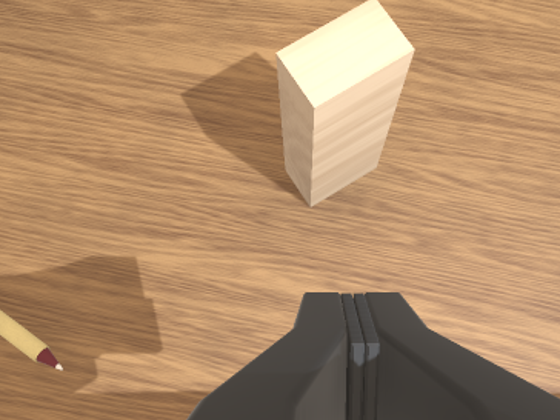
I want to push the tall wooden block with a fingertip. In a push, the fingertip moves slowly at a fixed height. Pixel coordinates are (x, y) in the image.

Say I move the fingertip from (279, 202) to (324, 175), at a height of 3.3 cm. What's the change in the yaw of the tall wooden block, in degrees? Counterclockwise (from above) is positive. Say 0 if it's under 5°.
22
